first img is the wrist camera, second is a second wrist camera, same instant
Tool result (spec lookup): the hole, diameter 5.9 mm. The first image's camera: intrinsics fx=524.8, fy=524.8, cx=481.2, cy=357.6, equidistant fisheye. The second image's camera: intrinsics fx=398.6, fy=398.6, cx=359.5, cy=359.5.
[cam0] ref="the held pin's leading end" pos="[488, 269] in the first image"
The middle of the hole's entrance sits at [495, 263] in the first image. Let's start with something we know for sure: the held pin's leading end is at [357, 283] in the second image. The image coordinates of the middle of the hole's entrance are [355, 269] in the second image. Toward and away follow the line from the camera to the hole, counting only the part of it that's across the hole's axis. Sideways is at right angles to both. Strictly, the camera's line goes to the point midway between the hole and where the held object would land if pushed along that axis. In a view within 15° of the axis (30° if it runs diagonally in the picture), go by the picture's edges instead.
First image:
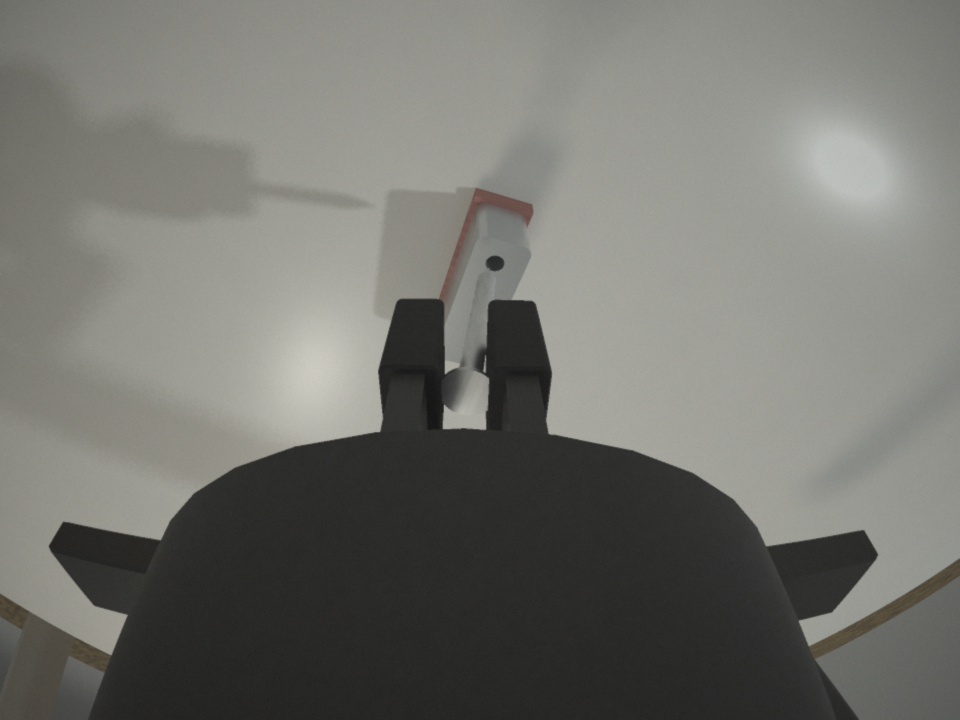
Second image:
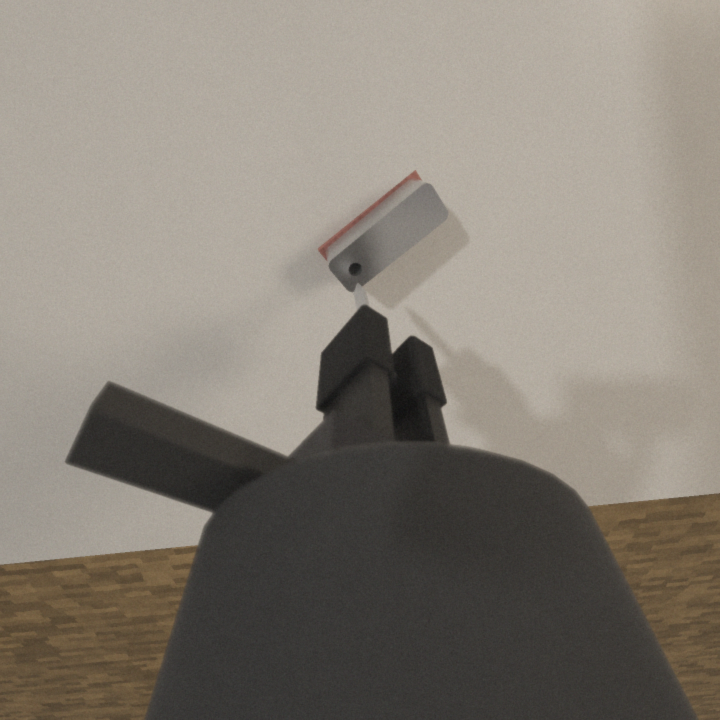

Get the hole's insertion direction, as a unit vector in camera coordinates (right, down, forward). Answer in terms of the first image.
[-0.01, -0.69, 0.72]
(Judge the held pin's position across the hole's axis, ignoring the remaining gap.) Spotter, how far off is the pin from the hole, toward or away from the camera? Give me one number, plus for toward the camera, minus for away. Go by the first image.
+3.2 mm
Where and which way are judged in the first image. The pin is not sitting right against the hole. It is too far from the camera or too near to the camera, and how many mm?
Too near to the camera, by 3.2 mm.
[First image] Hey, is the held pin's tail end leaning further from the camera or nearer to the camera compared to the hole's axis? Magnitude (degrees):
10 degrees nearer
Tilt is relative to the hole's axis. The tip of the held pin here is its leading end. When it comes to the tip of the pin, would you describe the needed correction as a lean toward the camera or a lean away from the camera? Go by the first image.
Toward
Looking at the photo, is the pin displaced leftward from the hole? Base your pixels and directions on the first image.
Yes
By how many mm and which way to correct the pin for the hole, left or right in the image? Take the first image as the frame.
2.1 mm right
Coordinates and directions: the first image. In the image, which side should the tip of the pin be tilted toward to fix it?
Left
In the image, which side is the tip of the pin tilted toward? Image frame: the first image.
Right
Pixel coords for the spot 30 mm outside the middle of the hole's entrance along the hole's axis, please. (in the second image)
[365, 293]
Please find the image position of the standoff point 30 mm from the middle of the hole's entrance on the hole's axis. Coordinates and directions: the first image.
[498, 325]
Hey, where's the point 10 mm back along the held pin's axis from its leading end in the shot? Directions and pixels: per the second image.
[360, 296]
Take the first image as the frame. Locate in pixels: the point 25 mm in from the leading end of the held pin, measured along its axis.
[481, 309]
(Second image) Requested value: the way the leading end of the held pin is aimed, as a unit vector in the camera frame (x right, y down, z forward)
[-0.11, -0.65, 0.76]
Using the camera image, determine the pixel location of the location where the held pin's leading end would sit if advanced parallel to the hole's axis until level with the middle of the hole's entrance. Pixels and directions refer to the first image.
[487, 255]
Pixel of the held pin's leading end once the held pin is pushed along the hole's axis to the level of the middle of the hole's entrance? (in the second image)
[355, 278]
